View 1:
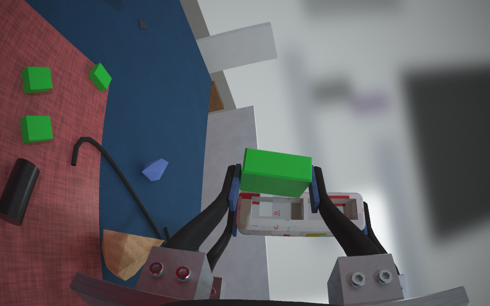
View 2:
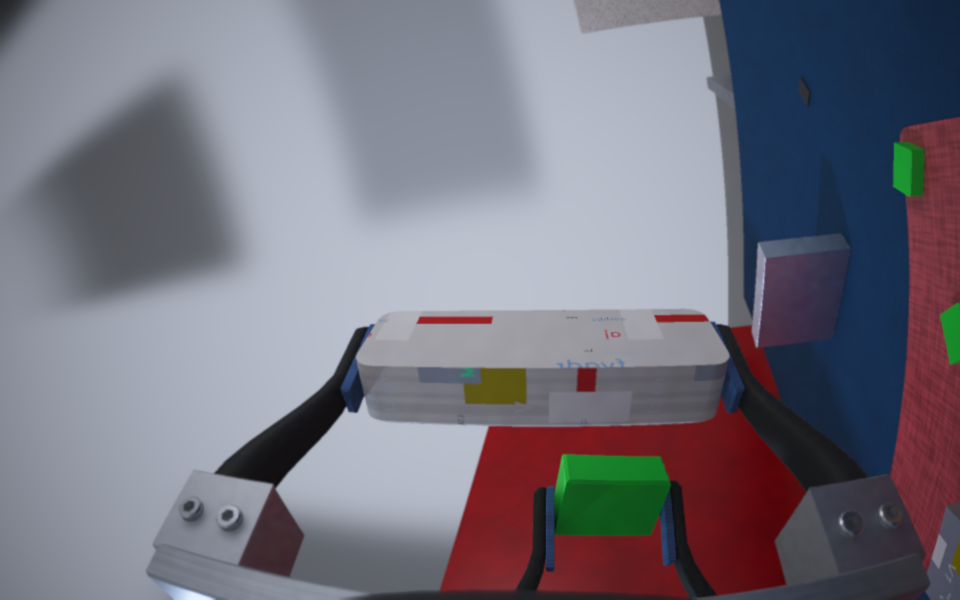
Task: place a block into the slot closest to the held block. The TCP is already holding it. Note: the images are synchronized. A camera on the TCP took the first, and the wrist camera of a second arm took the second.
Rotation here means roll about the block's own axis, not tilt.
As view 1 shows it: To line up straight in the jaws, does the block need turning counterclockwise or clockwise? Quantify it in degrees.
counterclockwise, 3 deg
